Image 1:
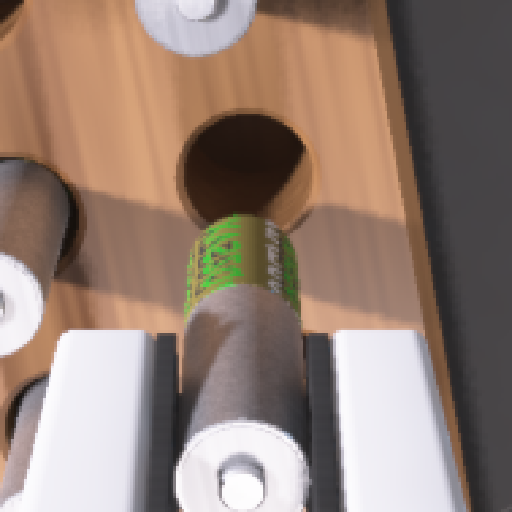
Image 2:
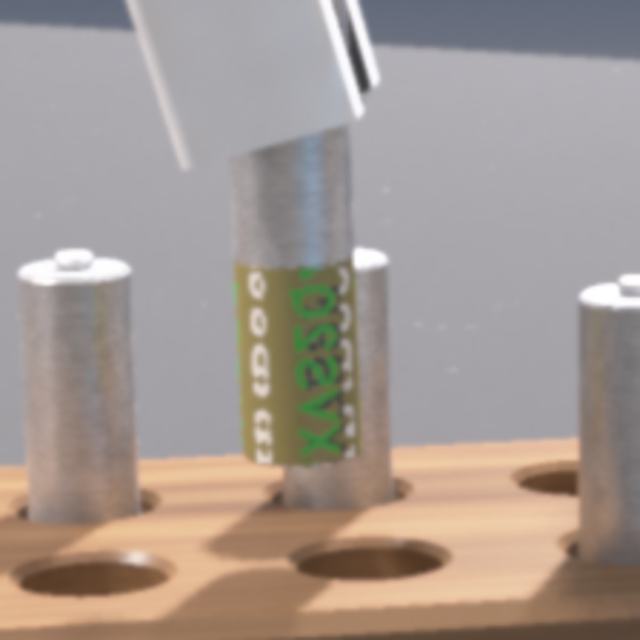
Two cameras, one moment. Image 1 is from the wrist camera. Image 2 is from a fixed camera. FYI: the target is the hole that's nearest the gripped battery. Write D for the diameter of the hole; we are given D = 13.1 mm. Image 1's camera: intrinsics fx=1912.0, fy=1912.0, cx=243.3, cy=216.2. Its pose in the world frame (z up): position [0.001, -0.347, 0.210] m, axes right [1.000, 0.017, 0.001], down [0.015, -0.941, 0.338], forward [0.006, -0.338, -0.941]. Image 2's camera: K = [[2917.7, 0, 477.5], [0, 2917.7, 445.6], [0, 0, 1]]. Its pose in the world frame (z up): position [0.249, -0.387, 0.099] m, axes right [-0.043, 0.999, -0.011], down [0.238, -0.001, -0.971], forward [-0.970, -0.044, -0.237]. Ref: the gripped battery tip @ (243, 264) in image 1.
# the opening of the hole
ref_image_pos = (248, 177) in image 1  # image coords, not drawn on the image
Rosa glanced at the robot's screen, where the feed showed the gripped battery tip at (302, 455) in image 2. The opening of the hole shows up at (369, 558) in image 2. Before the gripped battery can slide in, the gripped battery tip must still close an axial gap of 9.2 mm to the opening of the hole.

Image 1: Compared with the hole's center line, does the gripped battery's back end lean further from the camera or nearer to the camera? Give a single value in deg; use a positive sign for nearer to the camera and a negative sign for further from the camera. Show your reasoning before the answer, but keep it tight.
Tip at (243, 264)
30 mm back along its center line: (242, 401)
If it were straight, that would be at (243, 396)
The difference has a component of 4.8 px further from the camera
At about 11.09 px/mm, that's 4.8 / 11.09 = 0.4 mm
Its back end leans asin(0.4 / 30) = 1° that way, so its tip points nearer to the camera
Final answer: -1
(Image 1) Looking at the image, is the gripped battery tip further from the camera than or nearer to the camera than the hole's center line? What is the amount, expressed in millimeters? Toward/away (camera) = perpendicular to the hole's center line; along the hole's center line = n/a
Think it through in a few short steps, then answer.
Image 1: tip at (243, 264), hole at (248, 177)
Image 2: tip at (302, 455), hole at (369, 558)
Let g be the gap along the axis, d the offset away from image 1's camera, and s the offset to the right in image 1
s ≈ -0.6 mm
In image 1 it looks 8.3 mm out along the axis: 0.32 g + 0.95 d = 8.3
In image 2 it looks 9.1 mm out along the axis: 0.96 g + 0.02 d - 0.27 s = 9.1
Solving: g = 9.2 mm, d = 5.6 mm
Final answer: Further, 5.6 mm
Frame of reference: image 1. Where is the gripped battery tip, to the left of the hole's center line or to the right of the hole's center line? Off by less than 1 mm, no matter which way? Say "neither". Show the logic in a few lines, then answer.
Tip at (243, 264), hole at (248, 177)
Gap along the axis ≈ 9.2 mm
Pushed straight in, it lands at (243, 231)
Its miss has a component of 5.6 px to the left
Scale that way ≈ 9.93 px/mm
Offset = 5.6 / 9.93 = 0.6 mm
Final answer: neither
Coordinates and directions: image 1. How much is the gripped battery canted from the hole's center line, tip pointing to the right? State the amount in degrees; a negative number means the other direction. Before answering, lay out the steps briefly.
Tip at (243, 264)
30 mm back along its center line: (242, 401)
If it were straight, that would be at (243, 396)
The difference has a component of 0.7 px to the left
At about 12.2 px/mm, that's 0.7 / 12.2 = 0.1 mm
Its back end leans asin(0.1 / 30) = 0° that way
Final answer: 0
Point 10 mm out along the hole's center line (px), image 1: (248, 211)
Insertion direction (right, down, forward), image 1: [0.00, -0.34, 0.94]
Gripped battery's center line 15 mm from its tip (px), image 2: (295, 286)
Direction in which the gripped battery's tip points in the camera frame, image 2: [0.03, 0.97, 0.24]
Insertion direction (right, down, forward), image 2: [0.01, 0.97, 0.24]
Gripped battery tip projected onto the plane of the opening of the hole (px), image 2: (305, 556)
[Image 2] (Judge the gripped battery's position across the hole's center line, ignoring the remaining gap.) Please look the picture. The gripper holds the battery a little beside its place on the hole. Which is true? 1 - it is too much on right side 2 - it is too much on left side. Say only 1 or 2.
2
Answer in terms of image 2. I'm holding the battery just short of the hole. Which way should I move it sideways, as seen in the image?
Right.
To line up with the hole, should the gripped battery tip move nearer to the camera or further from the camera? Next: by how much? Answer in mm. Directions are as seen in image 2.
Nearer, 1.0 mm
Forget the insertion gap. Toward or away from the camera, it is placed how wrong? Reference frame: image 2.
Too far away from the camera
